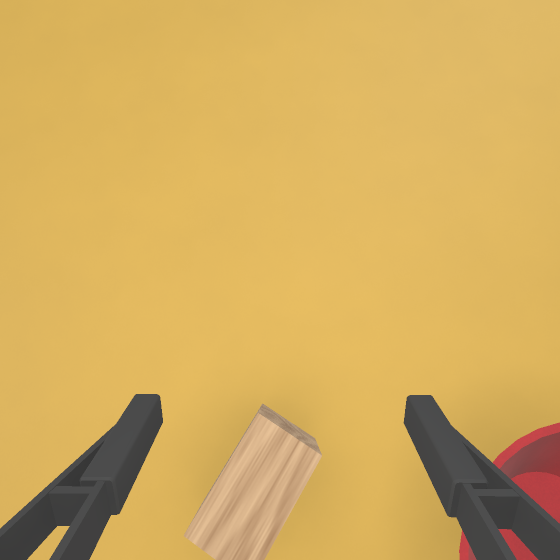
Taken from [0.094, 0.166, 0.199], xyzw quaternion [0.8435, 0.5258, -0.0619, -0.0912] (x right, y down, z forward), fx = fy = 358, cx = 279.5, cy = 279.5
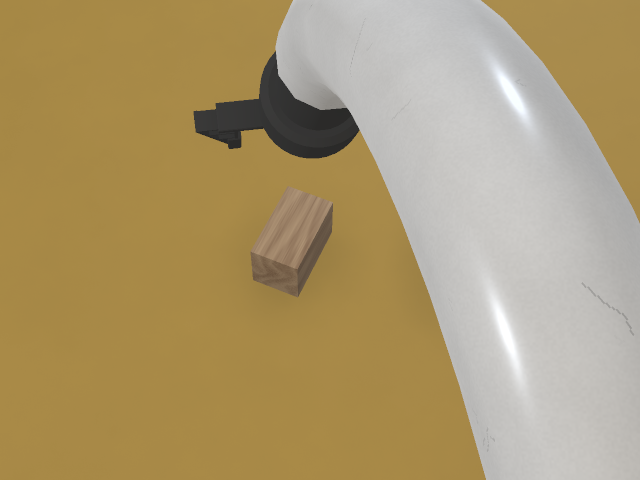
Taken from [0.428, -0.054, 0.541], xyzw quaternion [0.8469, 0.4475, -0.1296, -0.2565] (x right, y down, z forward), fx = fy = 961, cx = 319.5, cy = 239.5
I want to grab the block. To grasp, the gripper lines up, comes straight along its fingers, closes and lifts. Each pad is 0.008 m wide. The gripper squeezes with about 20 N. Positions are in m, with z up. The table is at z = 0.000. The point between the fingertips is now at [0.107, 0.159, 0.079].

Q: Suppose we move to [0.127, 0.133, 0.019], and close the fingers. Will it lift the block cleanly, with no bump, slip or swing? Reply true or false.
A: true
